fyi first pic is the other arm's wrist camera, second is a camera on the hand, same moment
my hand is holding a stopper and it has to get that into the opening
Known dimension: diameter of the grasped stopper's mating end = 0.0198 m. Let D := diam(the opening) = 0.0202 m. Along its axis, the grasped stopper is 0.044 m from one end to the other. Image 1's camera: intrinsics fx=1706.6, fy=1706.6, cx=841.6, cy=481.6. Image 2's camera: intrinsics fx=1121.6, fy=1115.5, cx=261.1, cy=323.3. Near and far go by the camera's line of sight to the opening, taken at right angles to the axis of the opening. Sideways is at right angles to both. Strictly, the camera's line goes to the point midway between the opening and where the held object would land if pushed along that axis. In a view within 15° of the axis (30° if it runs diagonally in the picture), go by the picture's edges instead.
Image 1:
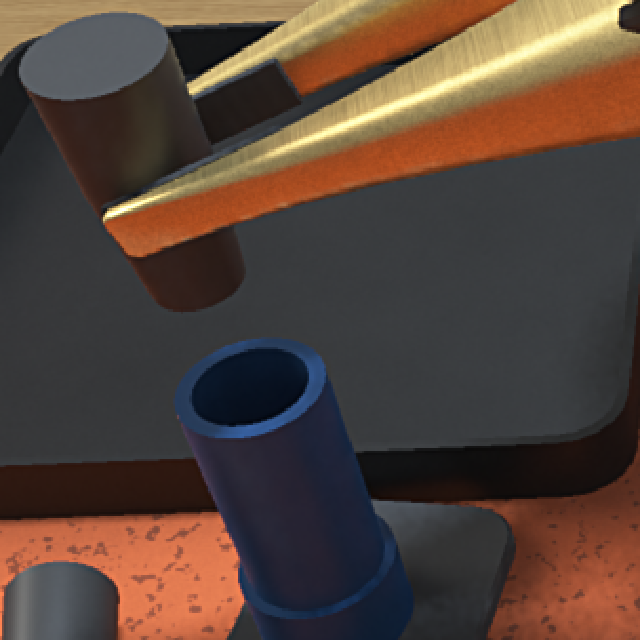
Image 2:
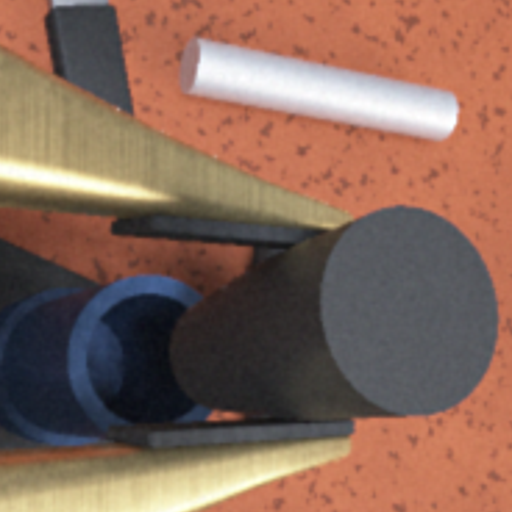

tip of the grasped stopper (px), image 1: x=198, y=279
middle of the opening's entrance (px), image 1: x=250, y=386
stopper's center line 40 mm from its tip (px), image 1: x=104, y=75
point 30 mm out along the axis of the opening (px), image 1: x=197, y=248
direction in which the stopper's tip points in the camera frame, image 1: [0.05, 0.65, 0.76]
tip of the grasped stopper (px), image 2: x=223, y=353
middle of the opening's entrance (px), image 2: x=151, y=359
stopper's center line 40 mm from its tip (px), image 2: x=392, y=314
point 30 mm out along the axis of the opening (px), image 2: x=230, y=352
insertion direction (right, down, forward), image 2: [-0.42, 0.06, 0.90]
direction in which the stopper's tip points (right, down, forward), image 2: [-0.45, 0.12, 0.88]
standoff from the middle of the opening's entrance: 24 mm
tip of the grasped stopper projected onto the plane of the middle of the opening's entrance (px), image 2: x=161, y=359
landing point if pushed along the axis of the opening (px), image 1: x=241, y=388
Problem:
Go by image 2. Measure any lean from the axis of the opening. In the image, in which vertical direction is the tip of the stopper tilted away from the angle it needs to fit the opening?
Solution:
Down
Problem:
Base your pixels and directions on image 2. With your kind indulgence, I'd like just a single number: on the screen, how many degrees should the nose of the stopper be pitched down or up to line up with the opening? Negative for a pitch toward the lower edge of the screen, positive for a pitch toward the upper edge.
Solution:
+4°
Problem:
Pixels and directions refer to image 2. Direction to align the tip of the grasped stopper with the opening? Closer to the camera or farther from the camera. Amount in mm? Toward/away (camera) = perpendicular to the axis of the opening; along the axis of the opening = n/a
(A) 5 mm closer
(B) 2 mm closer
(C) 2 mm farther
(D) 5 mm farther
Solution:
B
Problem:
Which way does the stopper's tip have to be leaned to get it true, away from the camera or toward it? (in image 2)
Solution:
Away
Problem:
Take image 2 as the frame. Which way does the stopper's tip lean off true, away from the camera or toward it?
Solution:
Toward
